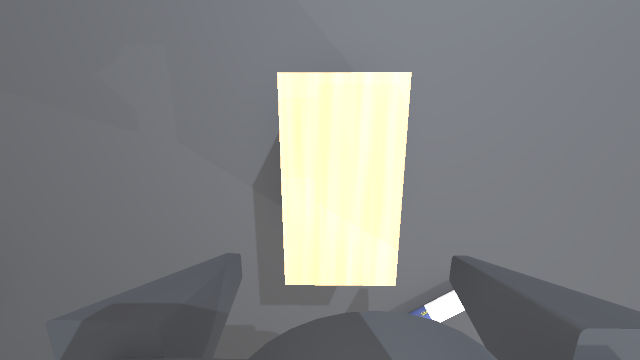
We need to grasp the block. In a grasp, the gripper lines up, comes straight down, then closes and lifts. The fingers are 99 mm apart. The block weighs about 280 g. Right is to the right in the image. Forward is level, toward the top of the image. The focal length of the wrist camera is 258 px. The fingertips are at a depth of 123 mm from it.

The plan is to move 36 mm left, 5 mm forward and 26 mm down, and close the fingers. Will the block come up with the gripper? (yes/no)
no
